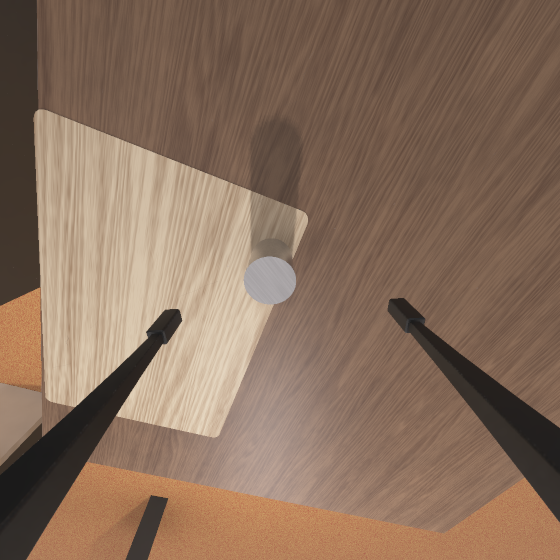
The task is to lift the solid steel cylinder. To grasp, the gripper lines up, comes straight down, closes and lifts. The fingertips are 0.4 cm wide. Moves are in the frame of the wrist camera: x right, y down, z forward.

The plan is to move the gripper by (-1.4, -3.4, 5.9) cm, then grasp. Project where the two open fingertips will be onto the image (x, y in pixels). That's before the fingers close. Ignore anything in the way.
(196, 257) and (331, 250)

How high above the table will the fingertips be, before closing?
4.9 cm

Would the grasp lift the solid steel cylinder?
No

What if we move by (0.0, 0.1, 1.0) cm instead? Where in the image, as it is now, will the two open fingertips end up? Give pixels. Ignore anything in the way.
(189, 314) and (378, 305)

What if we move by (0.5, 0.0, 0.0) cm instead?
(190, 314) and (397, 304)

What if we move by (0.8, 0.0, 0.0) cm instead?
(197, 314) and (404, 305)

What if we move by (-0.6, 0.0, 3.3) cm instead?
(193, 307) and (353, 299)
